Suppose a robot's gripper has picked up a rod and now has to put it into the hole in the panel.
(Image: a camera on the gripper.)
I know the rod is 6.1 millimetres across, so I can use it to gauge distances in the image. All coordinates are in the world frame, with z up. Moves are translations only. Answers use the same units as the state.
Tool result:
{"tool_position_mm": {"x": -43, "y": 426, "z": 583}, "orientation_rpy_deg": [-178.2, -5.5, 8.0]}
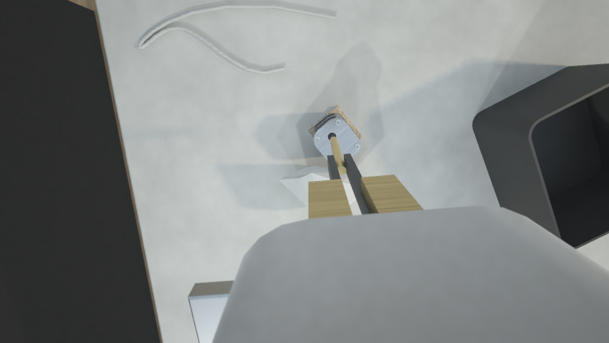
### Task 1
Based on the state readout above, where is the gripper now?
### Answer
{"x": -43, "y": 426, "z": 583}
